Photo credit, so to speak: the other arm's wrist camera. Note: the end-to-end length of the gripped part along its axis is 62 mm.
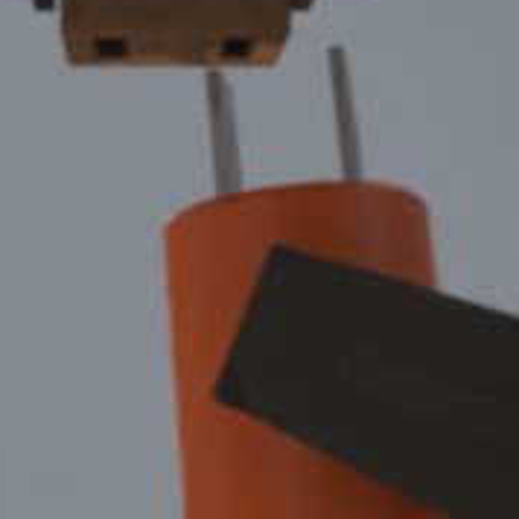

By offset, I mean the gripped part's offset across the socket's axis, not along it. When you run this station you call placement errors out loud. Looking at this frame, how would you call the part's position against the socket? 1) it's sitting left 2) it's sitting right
2
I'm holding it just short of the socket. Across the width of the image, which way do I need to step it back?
To the left.
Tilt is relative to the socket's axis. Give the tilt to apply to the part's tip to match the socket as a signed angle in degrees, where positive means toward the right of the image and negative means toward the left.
+5°
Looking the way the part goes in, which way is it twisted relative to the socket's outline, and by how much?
Counterclockwise, 18°
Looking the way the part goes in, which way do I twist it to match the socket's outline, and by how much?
Clockwise, 18°
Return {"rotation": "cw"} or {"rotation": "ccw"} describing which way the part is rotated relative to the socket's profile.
{"rotation": "ccw"}
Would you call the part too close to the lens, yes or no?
No
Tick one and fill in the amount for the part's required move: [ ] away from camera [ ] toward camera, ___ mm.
Toward camera, 4 mm
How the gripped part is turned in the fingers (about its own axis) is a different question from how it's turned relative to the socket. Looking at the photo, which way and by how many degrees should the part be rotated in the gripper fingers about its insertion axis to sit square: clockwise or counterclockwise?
clockwise, 13°
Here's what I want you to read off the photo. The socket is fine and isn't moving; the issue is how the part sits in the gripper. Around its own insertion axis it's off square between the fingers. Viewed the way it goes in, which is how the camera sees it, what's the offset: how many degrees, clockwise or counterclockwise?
13 degrees counterclockwise
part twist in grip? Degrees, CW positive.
-13°
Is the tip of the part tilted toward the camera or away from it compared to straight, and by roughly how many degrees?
Away from the camera, 6°
